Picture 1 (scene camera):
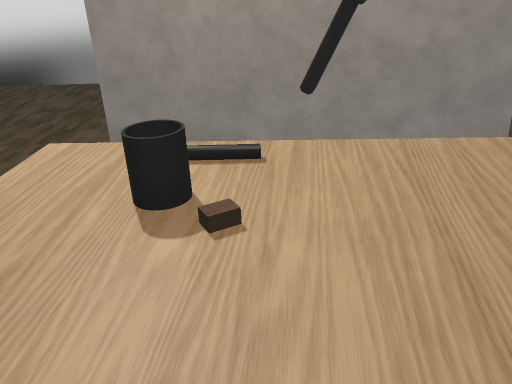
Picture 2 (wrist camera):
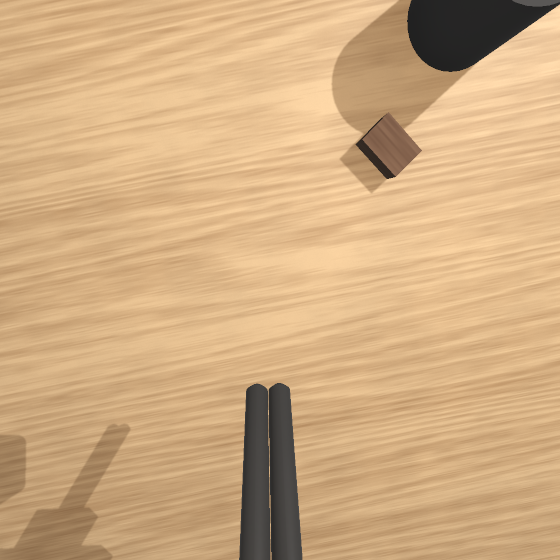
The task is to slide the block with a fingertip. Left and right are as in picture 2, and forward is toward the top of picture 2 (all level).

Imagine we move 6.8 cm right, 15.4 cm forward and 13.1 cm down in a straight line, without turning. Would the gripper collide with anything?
No
